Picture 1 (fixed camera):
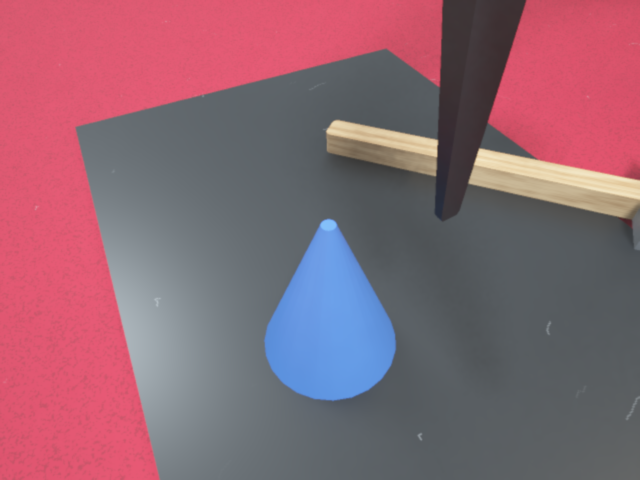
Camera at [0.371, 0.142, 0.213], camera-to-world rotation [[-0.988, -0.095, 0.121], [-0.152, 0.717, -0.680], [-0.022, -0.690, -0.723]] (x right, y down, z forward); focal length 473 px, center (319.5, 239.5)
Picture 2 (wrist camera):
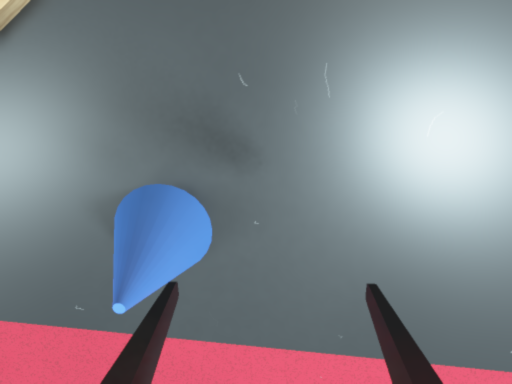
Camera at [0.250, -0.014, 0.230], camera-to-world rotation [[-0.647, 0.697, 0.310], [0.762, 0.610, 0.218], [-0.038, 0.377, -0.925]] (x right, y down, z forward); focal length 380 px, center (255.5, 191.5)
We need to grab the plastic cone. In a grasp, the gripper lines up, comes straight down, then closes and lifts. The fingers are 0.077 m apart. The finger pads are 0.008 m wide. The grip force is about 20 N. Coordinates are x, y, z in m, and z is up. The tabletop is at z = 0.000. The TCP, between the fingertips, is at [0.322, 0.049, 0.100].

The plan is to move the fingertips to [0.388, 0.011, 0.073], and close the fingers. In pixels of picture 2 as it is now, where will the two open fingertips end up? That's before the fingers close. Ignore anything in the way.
[55, 293] and [204, 295]

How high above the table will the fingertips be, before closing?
0.073 m

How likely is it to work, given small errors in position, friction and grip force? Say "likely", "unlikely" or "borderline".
likely

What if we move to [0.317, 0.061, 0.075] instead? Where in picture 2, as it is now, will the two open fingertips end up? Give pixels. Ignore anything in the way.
[214, 262] and [377, 264]

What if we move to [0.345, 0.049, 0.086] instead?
[156, 299] and [321, 301]

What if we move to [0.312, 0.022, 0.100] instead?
[135, 233] and [334, 234]

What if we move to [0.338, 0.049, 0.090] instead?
[161, 297] and [333, 299]
